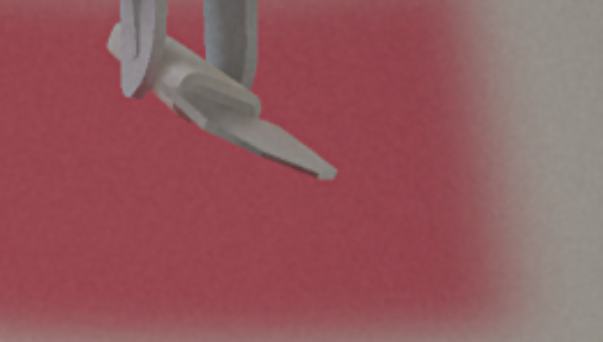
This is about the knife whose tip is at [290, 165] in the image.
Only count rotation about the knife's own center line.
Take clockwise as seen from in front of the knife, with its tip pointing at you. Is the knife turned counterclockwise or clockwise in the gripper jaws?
clockwise
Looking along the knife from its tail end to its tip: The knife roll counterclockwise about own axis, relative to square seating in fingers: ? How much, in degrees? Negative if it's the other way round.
+8
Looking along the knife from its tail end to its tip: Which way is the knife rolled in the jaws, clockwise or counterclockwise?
counterclockwise
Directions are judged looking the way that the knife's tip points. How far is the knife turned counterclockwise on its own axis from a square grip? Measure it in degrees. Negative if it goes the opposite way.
+8
